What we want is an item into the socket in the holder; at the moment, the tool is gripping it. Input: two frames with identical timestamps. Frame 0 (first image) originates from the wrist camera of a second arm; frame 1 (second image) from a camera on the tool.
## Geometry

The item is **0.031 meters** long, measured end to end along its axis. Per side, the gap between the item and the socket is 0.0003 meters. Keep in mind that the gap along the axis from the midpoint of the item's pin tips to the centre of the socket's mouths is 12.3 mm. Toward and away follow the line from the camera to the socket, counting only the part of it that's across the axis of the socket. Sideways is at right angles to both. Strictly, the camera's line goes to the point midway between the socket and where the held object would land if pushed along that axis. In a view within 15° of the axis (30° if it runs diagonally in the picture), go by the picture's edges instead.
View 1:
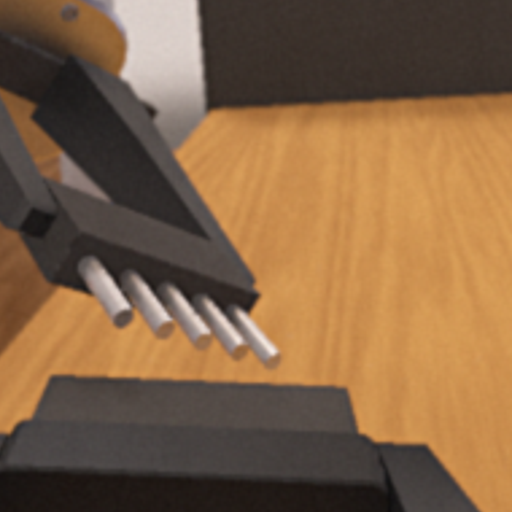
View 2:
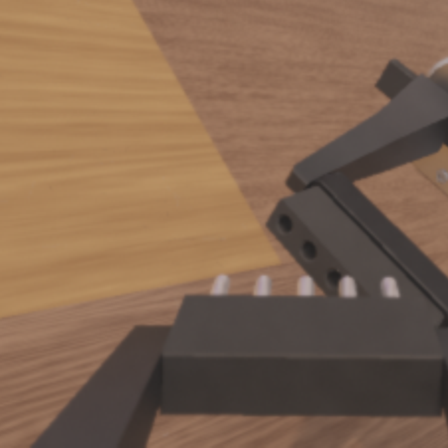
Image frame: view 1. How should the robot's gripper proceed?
Swing the item's back end 33 deg to the right and 16 deg away from the viewer, pivoting on its leading end. Roll it 31 deg clockwise, as seen from its back end. Shift the item 4 mm away from the viewer. Then guide it straight in.
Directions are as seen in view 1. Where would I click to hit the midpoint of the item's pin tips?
(204, 341)
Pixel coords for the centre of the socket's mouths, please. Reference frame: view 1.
(197, 410)
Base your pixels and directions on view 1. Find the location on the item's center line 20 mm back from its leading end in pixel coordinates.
(145, 265)
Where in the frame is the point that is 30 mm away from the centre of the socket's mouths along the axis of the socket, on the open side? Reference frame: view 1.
(204, 319)
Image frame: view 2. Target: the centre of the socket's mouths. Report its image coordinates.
(333, 279)
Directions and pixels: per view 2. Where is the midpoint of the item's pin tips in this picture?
(305, 284)
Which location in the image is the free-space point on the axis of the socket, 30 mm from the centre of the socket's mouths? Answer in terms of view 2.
(234, 337)
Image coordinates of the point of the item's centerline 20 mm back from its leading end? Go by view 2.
(303, 344)
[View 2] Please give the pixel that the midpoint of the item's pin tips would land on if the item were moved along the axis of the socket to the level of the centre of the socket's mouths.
(340, 264)
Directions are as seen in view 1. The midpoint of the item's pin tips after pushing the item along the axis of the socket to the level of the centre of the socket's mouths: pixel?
(201, 381)
